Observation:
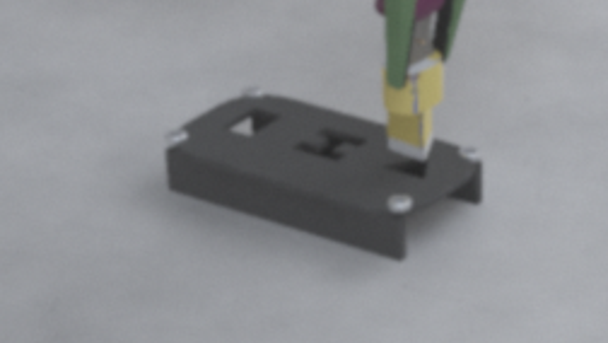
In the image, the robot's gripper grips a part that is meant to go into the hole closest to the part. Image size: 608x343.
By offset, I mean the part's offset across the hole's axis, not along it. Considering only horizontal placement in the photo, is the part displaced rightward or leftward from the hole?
It's displaced rightward.
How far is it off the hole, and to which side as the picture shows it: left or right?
1.3 mm to the right
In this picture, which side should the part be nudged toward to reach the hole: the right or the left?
It should be nudged toward the left.
